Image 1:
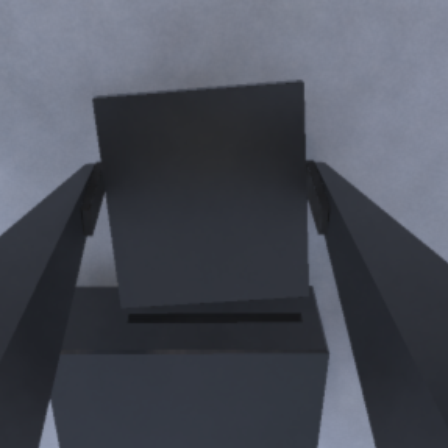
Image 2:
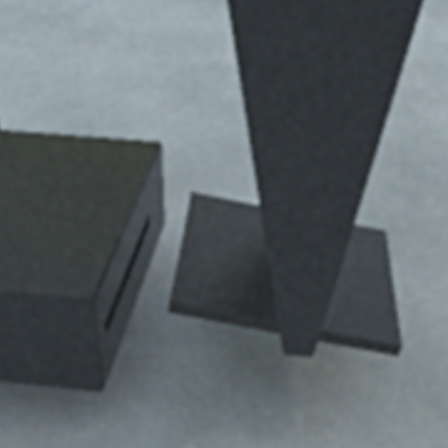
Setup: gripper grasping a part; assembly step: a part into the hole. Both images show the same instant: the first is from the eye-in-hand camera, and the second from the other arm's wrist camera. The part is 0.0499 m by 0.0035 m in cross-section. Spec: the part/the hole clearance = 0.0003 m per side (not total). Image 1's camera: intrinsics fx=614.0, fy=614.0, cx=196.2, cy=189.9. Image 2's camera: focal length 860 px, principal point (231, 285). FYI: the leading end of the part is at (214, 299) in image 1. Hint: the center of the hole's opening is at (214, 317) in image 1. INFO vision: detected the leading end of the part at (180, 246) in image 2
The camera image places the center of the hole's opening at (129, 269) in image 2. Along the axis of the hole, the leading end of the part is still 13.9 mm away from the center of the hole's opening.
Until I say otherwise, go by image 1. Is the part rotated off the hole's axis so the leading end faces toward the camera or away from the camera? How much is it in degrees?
toward, 10°
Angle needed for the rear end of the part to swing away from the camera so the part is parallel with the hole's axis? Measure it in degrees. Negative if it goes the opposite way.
-10
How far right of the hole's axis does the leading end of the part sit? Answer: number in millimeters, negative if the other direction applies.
-0.1
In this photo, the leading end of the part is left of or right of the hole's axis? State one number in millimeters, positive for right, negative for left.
-0.1
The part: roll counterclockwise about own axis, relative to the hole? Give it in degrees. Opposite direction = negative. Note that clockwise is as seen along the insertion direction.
0
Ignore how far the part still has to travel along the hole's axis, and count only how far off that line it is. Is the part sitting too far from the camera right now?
No
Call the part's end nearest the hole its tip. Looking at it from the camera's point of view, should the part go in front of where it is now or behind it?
behind
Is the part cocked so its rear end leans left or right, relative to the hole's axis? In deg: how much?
left, 4°
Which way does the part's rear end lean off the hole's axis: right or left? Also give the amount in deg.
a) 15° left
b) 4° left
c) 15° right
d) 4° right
b
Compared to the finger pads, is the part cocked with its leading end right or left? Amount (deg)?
right, 4°
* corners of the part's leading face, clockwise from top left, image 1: (122, 302), (307, 290), (309, 296), (121, 308)
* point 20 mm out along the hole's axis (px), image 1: (214, 261)
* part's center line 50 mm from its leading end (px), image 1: (199, 115)
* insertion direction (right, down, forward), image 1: [0.01, 0.87, 0.49]
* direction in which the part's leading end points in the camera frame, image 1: [0.08, 0.94, 0.33]
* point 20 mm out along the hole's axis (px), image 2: (203, 276)
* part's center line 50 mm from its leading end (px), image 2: (367, 283)
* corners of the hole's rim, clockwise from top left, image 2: (149, 212), (149, 225), (105, 336), (104, 323)
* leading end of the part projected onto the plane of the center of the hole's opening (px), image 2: (127, 242)
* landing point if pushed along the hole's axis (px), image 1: (214, 338)
